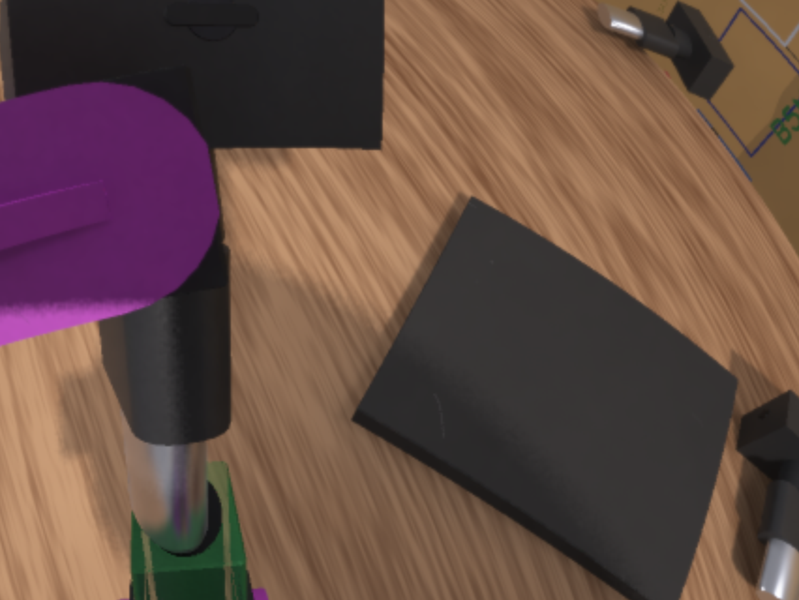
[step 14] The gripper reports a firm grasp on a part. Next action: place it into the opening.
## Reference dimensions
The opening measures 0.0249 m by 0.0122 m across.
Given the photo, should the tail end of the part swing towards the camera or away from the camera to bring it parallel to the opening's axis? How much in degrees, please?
away, 2°

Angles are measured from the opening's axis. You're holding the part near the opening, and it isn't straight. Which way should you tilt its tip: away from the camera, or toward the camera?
toward

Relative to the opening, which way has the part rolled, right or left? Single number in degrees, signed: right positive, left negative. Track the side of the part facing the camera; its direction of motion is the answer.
+13

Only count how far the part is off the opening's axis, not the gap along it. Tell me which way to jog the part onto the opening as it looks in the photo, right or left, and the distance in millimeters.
Right, 2.6 millimeters

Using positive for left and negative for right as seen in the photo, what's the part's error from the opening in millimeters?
+2.6 mm

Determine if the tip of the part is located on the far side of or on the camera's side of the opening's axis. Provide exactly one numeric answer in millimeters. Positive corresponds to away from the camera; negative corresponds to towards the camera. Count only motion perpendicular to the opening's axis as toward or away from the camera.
-0.5

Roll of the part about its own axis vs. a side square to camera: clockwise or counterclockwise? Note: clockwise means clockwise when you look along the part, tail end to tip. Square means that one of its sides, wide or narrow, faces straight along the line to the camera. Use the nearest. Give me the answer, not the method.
counterclockwise

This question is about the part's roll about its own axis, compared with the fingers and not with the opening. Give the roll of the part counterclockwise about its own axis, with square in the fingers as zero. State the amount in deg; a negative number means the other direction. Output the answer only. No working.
+13

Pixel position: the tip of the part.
[167, 509]

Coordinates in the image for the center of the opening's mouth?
[183, 509]

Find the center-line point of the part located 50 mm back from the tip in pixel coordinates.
[148, 184]

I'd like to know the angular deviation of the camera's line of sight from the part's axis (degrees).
54°

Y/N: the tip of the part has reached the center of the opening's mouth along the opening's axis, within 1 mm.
yes

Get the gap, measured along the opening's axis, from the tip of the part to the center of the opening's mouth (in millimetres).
0.7 mm

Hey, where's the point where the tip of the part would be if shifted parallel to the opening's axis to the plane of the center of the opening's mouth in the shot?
[167, 512]

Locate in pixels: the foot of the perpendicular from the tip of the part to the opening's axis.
[183, 505]
